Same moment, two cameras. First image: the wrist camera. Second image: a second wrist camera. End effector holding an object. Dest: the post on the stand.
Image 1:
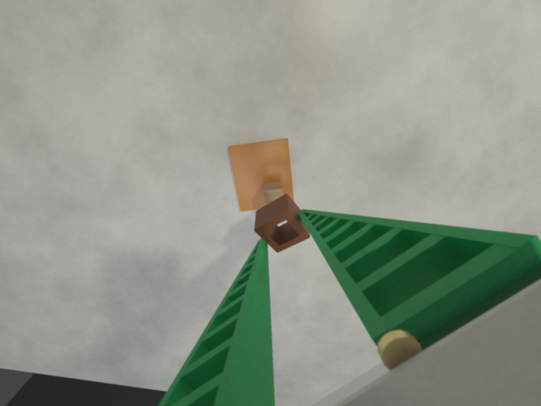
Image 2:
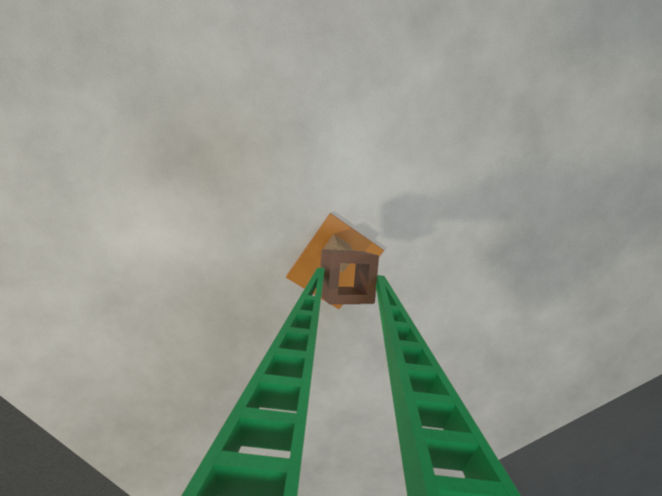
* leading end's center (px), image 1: [281, 214]
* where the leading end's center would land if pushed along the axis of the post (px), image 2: [335, 255]
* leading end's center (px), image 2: [341, 272]
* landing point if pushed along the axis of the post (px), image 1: [278, 198]
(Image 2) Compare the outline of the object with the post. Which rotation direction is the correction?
Clockwise
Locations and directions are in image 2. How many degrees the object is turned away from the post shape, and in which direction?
29° counterclockwise
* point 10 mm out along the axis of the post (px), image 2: [341, 262]
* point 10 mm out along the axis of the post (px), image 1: [274, 202]
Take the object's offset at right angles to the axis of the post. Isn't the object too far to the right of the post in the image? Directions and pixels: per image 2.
No
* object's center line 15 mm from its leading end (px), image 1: [282, 228]
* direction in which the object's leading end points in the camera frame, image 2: [-0.30, -0.09, 0.95]
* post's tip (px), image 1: [274, 198]
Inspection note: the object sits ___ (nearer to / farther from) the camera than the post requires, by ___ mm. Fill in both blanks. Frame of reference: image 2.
Nearer to, 3.2 mm
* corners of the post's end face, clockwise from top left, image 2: [337, 243], [355, 255], [342, 272], [324, 261]
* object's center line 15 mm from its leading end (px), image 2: [350, 277]
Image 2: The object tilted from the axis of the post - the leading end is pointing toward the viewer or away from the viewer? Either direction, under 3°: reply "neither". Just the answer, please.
away
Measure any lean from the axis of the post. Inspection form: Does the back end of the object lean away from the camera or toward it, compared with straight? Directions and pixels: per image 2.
The back end leans 6° toward the camera.
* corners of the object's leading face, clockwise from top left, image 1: [255, 211], [287, 192], [307, 217], [276, 233]
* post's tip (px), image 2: [340, 258]
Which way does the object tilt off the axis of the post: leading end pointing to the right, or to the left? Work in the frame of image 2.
left
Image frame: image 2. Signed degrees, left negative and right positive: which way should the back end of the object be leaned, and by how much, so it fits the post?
-15°
